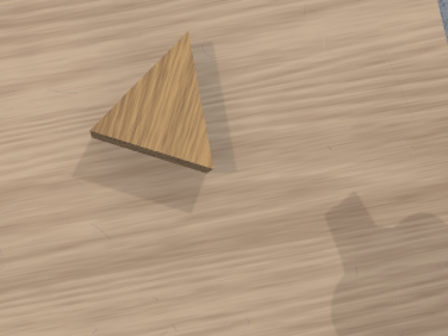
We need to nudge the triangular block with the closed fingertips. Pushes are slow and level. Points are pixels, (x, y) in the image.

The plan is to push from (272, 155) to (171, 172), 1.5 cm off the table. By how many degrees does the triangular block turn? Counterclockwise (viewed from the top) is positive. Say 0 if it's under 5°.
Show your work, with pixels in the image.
In the image, it goes mostly left.
The center of mass is at (162, 114).
The push's line passes below the center of mass.
Pushing left, below the center of mass, turns it clockwise.
Answer: -29
